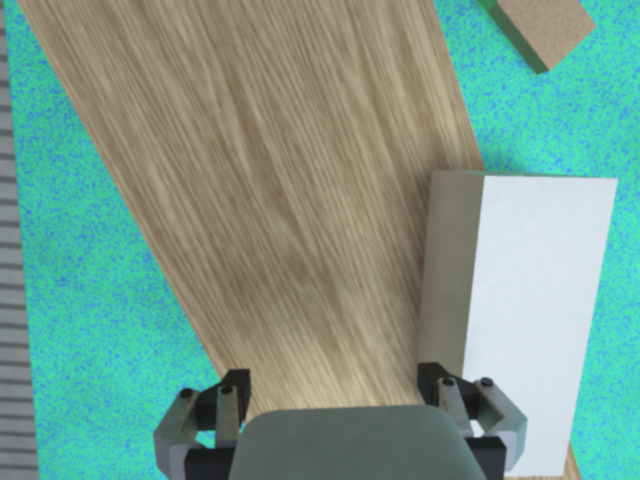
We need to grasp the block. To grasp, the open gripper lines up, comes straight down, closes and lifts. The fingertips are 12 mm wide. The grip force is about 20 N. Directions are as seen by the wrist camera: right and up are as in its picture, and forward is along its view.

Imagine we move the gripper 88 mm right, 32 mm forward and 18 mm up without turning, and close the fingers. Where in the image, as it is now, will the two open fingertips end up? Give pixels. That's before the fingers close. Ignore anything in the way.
(433, 322) and (570, 318)

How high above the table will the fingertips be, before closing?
44 mm

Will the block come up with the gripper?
Yes

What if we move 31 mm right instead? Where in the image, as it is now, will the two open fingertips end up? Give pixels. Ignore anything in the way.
(322, 380) and (487, 374)

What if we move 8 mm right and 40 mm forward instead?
(279, 352) and (412, 348)

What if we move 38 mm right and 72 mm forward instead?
(333, 337) and (448, 334)

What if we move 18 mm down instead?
(250, 423) and (417, 416)
